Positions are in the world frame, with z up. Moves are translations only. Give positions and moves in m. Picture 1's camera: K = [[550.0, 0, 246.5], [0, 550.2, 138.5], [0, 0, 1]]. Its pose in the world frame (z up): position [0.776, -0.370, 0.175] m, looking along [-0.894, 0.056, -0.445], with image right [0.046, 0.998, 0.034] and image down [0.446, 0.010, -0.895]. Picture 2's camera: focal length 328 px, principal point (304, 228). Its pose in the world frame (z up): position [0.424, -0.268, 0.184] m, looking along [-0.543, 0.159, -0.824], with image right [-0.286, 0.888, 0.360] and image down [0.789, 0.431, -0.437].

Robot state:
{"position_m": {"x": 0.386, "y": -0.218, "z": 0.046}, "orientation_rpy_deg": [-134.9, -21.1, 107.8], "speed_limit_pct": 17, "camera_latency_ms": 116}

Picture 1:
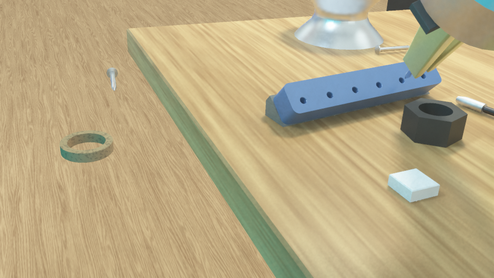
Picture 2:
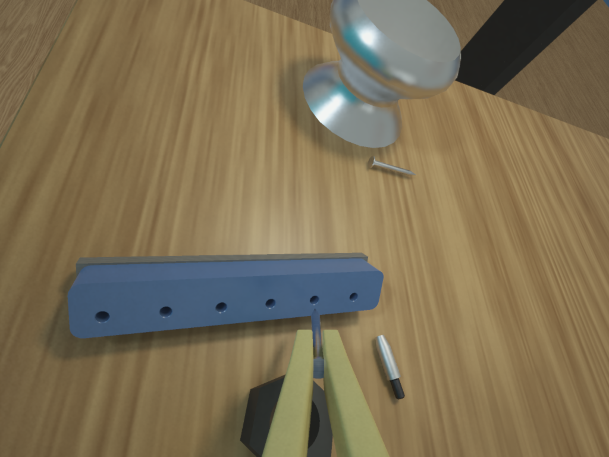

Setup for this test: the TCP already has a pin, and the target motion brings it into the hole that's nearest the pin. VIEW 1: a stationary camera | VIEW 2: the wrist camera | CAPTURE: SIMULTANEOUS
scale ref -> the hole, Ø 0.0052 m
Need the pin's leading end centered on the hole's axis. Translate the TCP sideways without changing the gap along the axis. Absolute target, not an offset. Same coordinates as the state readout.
{"x": 0.384, "y": -0.216, "z": 0.047}
